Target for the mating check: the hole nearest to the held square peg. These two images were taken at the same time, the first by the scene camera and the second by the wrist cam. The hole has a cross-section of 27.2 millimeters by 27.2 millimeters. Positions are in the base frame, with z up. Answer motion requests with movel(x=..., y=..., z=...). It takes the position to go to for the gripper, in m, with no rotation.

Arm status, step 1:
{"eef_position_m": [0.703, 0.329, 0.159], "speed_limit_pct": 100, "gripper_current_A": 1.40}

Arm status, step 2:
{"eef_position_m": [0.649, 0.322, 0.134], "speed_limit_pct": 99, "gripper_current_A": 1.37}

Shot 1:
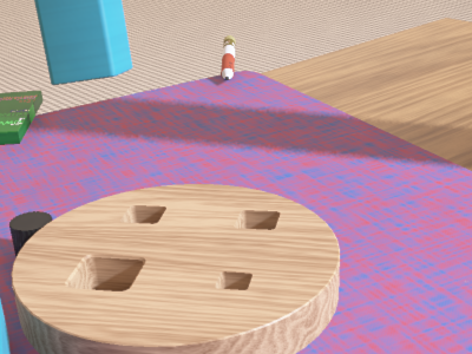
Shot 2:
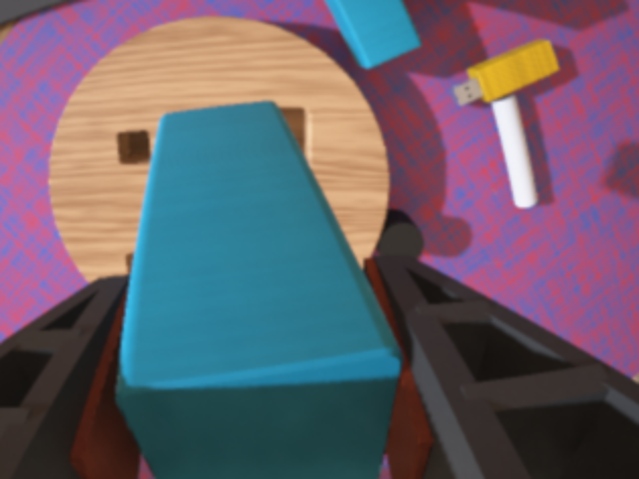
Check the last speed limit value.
99%
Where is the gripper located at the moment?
[0.649, 0.322, 0.134]
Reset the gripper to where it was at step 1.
movel(x=0.703, y=0.329, z=0.159)
